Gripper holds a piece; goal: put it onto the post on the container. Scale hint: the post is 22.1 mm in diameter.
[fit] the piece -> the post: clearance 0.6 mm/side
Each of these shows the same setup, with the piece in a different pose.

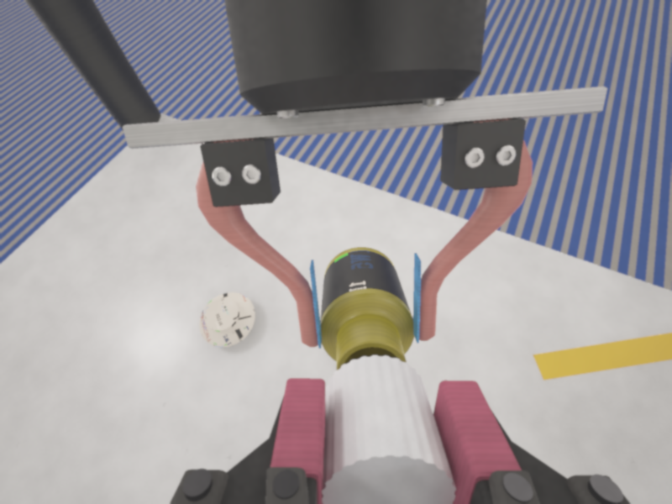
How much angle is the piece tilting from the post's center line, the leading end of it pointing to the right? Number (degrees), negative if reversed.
0

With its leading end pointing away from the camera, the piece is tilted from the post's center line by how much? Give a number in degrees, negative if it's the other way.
0

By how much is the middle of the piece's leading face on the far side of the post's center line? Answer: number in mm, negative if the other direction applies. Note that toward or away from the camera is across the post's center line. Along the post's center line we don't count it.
0

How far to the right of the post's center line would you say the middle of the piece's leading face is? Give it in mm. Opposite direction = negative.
0

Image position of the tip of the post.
(371,370)

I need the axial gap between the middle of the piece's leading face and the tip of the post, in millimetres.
9 mm

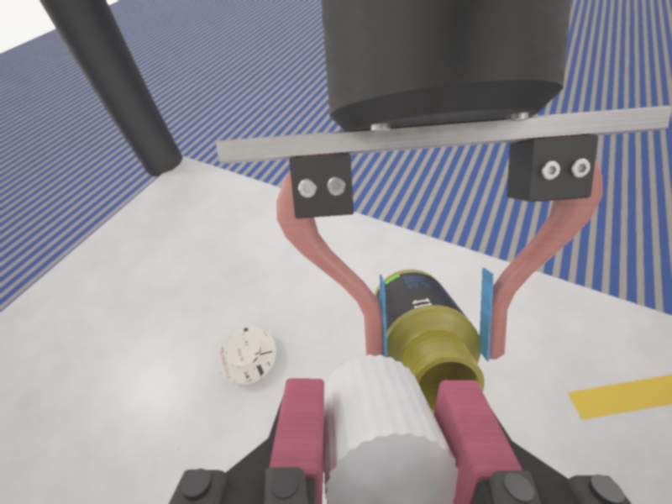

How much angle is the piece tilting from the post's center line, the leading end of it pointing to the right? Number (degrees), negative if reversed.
-5

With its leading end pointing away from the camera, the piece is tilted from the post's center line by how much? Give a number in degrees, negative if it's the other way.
1

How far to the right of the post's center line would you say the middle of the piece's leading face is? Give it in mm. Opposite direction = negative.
-23

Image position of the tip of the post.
(448,387)

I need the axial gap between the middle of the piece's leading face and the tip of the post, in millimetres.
5 mm

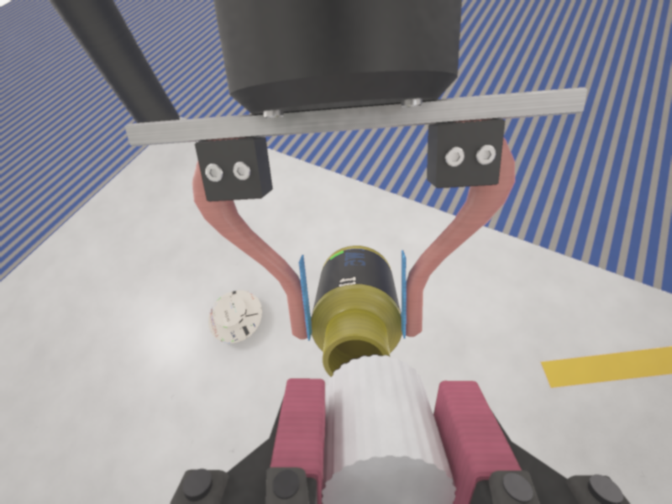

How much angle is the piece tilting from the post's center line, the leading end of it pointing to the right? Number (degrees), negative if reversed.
-3

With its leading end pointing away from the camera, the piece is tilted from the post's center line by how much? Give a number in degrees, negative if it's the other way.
-1

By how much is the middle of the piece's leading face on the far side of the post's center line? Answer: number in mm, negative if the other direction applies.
0

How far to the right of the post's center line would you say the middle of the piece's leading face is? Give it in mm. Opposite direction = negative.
5

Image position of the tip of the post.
(356,362)

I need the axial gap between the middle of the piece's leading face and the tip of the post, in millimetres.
12 mm

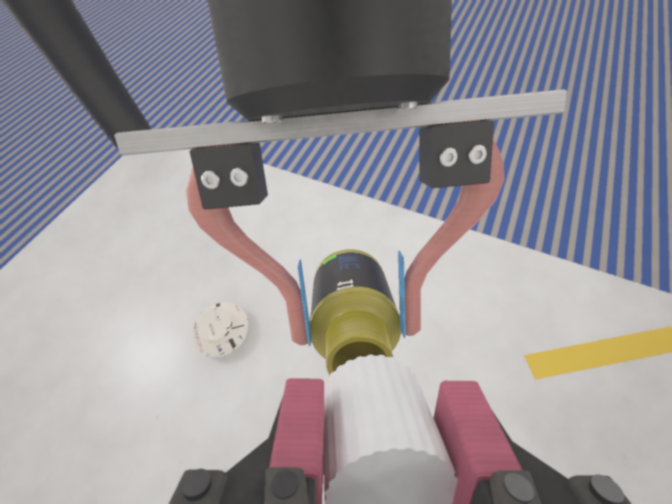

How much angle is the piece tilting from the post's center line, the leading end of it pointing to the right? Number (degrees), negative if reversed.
-2

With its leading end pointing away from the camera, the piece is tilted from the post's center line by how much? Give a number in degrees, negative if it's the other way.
1

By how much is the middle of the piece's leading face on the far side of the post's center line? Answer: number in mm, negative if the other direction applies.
0

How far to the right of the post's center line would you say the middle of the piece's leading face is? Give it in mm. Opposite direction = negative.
2

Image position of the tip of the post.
(359,364)

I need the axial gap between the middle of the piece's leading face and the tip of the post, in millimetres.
13 mm

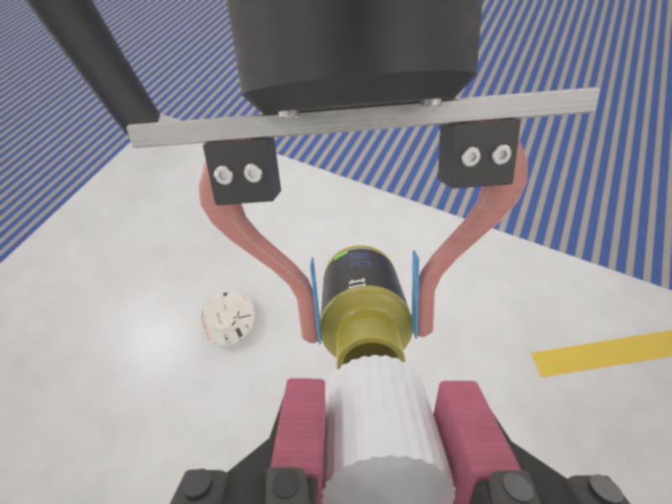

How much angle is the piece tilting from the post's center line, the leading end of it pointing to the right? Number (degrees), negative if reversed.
0

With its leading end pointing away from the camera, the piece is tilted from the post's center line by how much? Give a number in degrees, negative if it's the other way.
0

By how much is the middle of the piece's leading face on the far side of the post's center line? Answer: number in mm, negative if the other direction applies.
0

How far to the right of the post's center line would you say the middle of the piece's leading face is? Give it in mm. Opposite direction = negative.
0

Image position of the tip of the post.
(371,365)

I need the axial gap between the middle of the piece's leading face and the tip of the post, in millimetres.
11 mm

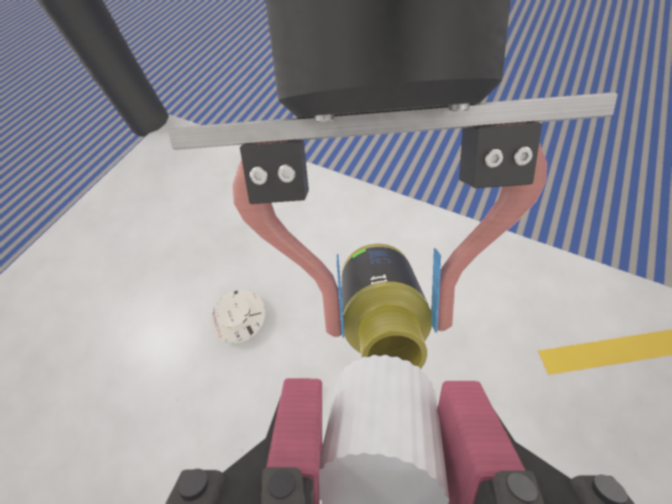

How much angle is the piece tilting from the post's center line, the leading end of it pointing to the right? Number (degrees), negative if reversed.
10

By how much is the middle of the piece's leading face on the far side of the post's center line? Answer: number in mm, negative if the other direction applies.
-2

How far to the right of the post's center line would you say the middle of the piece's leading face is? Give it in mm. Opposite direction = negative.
-5

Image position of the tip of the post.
(394,357)

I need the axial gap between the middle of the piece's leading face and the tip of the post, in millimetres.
16 mm
